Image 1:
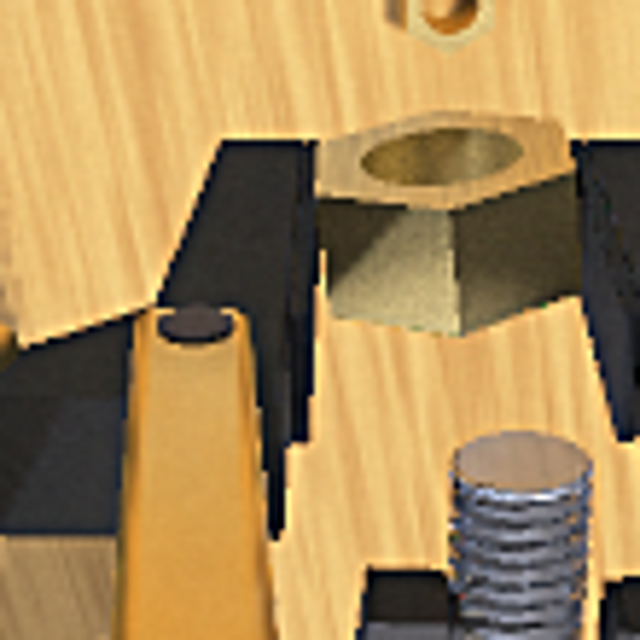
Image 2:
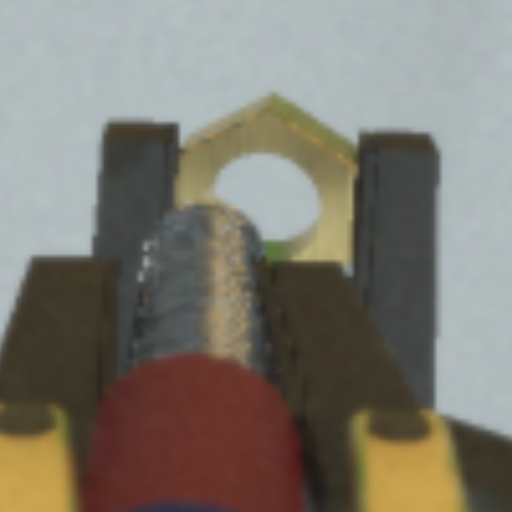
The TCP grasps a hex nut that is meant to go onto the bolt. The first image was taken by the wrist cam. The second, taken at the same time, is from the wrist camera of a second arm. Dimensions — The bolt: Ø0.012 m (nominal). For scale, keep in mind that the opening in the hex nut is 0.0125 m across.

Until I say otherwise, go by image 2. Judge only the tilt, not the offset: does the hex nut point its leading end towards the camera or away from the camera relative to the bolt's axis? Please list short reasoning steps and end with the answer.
Leading end at [262, 210]
10 mm back along its center line: [270, 188]
If it were straight, that would be at [261, 185]
The difference has a component of 3.6 px away from the camera
At about 8.52 px/mm, that's 3.6 / 8.52 = 0.4 mm
Its tail end leans asin(0.4 / 10) = 2° that way, so its leading end points towards the camera
Final answer: towards

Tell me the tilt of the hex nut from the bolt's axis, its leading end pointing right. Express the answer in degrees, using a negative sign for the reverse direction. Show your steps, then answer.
Leading end at [262, 210]
10 mm back along its center line: [270, 188]
If it were straight, that would be at [261, 185]
The difference has a component of 8.8 px right
At about 8.85 px/mm, that's 8.8 / 8.85 = 1.0 mm
Its tail end leans asin(1.0 / 10) = 6° that way, so its leading end points left
Final answer: -6

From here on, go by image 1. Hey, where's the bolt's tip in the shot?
[522, 459]

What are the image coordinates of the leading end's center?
[453, 278]

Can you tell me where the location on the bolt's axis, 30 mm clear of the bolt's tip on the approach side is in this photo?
[533, 104]

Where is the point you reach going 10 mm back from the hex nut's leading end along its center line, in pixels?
[442, 158]

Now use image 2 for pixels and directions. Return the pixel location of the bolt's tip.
[205, 254]

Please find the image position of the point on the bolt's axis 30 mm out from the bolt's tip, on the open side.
[210, 173]

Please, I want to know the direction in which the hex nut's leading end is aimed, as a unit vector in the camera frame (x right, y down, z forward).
[-0.15, 0.25, -0.96]

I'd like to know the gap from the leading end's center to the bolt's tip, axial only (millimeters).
15.9 mm

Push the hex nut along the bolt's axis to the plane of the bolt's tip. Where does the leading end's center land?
[264, 256]

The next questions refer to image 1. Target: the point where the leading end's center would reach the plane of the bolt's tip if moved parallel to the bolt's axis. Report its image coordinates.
[450, 460]
